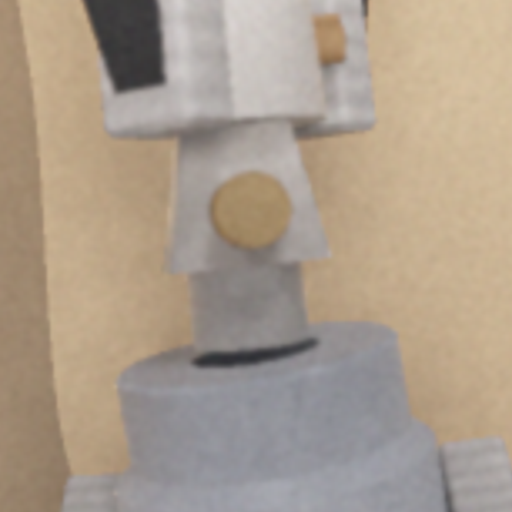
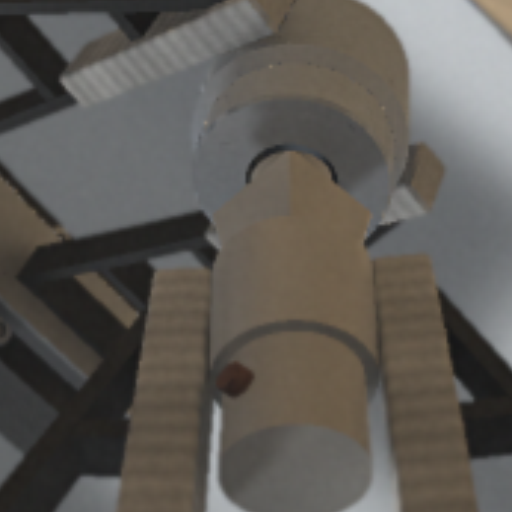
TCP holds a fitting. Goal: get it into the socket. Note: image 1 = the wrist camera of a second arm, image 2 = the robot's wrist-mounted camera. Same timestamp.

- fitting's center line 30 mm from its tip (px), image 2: (294, 397)
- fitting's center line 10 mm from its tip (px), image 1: (237, 204)
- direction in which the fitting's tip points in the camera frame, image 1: [0.10, 0.97, -0.21]
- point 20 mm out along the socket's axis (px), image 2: (266, 311)
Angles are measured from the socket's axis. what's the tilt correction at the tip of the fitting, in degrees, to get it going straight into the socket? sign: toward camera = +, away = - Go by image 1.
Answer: -5°
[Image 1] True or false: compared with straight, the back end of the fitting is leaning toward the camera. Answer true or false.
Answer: false
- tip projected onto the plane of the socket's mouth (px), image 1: (253, 352)
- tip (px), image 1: (251, 344)
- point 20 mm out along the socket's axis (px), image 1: (207, 72)
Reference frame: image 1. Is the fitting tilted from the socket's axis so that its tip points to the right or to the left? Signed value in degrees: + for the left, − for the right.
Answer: 4
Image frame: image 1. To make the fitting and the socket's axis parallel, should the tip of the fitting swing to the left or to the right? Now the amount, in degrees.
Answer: right, 4 degrees
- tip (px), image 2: (291, 184)
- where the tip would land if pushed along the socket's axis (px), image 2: (292, 181)
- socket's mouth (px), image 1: (255, 352)
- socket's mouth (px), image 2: (291, 183)
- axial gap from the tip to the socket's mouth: 0.6 mm
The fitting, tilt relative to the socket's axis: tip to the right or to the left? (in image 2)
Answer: left
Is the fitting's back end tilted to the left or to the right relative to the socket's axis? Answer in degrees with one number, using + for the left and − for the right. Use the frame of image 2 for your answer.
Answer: -6
